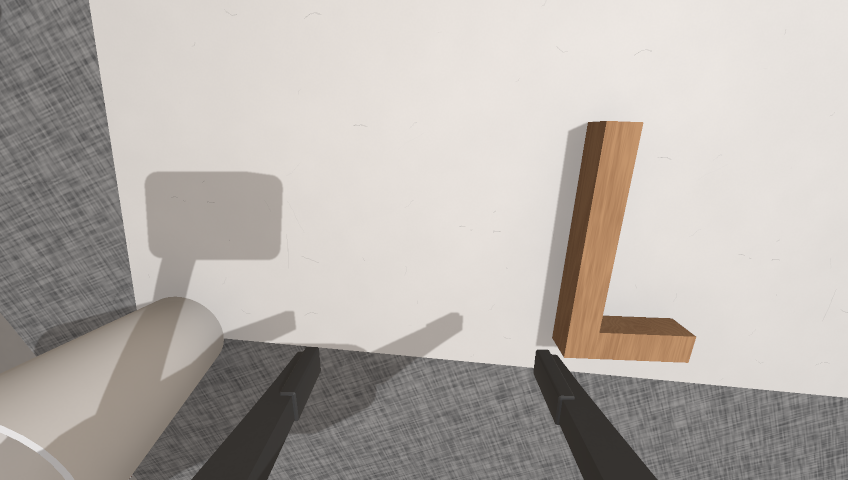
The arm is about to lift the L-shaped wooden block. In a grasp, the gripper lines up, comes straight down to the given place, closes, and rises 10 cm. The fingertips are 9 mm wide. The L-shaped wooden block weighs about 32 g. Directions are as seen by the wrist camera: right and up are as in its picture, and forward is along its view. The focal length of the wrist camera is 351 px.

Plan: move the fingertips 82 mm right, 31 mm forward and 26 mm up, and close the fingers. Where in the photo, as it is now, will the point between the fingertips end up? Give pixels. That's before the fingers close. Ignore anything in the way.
(591, 287)

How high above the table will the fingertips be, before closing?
21 mm

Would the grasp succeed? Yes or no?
No

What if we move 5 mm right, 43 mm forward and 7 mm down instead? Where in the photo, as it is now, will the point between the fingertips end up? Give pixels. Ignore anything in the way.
(436, 346)

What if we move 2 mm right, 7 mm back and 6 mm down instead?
(431, 381)

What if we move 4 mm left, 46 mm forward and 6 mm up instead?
(418, 319)
